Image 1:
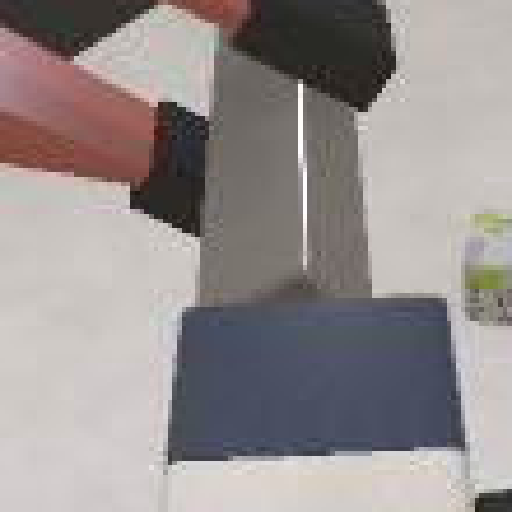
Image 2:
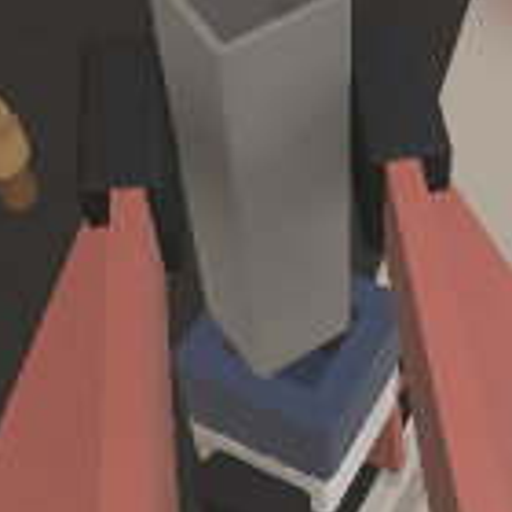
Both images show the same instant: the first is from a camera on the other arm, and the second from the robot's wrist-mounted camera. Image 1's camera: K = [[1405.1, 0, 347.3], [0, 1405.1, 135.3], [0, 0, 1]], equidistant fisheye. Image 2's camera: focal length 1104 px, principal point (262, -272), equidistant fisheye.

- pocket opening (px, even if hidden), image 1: (320, 400)
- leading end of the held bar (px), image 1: (287, 339)
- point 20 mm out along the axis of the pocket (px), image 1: (318, 281)
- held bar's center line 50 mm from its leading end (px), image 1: (284, 103)
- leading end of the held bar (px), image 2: (276, 315)
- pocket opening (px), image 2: (291, 330)
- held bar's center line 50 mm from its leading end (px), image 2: (256, 94)
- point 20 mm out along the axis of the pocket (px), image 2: (287, 261)
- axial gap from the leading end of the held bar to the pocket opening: 10 mm
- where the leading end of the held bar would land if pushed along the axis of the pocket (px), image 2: (279, 347)
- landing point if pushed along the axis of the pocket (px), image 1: (286, 403)
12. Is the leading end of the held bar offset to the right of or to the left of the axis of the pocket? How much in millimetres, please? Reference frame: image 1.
left, 3 mm
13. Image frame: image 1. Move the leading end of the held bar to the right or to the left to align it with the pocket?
right
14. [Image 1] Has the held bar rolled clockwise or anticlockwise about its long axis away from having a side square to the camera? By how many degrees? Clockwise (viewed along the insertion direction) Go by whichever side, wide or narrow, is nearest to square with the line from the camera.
clockwise, 32 degrees
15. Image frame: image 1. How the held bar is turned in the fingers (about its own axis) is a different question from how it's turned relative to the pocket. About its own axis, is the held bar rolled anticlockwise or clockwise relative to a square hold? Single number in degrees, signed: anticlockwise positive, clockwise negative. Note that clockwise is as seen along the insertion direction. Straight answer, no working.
27
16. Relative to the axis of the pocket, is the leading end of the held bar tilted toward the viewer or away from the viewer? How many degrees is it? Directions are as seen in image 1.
0 degrees
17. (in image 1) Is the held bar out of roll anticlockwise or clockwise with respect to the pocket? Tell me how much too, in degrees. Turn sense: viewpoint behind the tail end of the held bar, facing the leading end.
clockwise, 28 degrees
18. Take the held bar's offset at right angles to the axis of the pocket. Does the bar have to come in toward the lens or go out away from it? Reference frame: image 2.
out
